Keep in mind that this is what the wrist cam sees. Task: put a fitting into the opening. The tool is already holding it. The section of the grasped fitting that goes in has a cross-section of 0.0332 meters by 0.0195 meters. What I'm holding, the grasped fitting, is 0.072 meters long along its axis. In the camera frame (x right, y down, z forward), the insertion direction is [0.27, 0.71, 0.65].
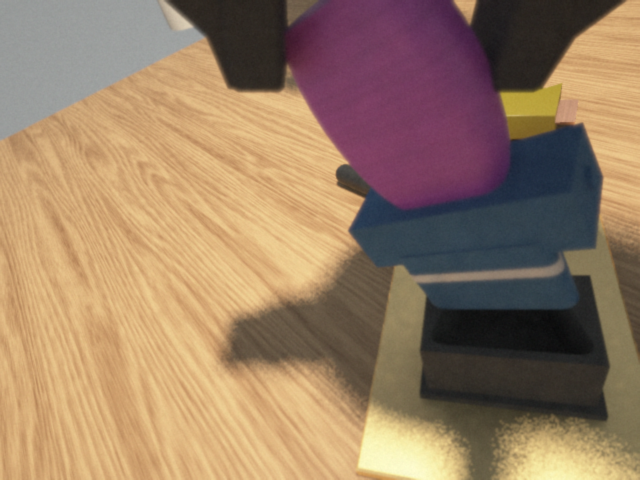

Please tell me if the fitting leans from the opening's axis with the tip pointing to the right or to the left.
Right
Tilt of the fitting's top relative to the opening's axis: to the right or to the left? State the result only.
Left
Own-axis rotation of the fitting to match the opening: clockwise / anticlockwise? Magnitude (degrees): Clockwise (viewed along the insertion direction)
13 deg anticlockwise
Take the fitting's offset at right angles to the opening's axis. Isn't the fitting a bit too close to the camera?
No
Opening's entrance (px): (505, 312)
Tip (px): (505, 277)
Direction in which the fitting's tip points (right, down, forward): [0.58, 0.67, 0.46]
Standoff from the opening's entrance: 7 mm
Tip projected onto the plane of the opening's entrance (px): (505, 296)
